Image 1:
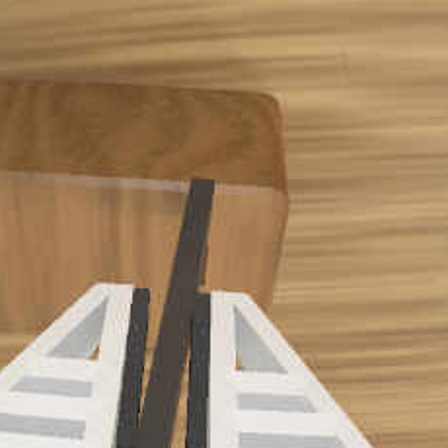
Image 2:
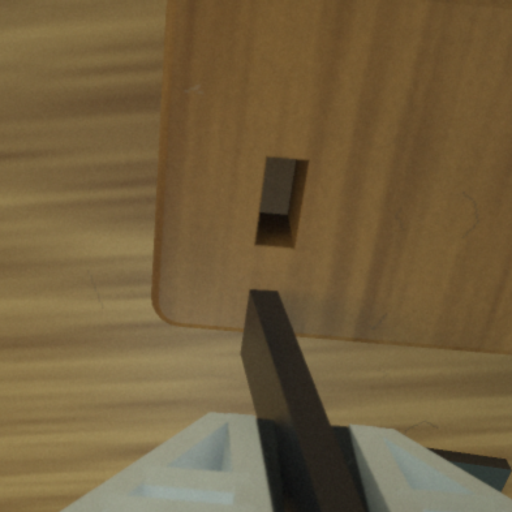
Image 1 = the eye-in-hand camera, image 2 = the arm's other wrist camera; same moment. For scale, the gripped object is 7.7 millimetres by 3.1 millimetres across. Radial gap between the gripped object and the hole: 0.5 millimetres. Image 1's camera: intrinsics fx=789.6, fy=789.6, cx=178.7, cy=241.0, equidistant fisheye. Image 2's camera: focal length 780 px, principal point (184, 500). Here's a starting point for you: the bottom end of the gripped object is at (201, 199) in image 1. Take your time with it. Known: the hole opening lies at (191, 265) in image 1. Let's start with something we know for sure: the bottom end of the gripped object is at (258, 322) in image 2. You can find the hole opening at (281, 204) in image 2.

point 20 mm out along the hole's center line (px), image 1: (185, 376)
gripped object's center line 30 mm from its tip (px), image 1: (167, 379)
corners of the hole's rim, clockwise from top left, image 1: (178, 242), (207, 244), (203, 287), (175, 285)
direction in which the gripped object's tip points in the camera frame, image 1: [0.14, -0.68, 0.72]
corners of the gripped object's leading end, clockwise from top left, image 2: (249, 288), (277, 289), (266, 354), (240, 352)
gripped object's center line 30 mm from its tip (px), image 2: (309, 481)
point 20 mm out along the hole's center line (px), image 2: (297, 280)
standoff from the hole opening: 0.3 mm
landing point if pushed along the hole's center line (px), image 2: (258, 320)
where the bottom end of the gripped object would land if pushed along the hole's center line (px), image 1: (201, 198)

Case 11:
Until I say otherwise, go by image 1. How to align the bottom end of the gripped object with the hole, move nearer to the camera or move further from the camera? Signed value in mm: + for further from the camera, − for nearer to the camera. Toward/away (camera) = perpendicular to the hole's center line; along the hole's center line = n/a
12.8

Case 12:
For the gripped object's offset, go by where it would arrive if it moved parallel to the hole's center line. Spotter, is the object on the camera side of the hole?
Yes

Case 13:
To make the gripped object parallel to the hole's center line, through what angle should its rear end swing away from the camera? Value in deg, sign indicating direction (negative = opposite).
-0.2

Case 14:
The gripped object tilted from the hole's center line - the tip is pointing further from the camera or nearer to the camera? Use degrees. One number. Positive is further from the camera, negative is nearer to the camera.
-0.2

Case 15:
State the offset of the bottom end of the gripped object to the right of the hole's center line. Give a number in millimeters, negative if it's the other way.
1.0

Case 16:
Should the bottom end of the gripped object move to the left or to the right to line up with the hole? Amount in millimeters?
left, 1.0 mm

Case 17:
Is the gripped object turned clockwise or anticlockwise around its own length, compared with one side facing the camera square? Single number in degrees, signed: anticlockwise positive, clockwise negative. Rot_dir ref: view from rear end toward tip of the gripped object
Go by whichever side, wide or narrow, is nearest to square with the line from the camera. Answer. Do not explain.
4.0

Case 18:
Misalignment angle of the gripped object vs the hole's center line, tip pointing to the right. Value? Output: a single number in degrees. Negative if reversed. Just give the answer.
5.6

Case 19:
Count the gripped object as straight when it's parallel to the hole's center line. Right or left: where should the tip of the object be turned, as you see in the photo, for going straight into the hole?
left
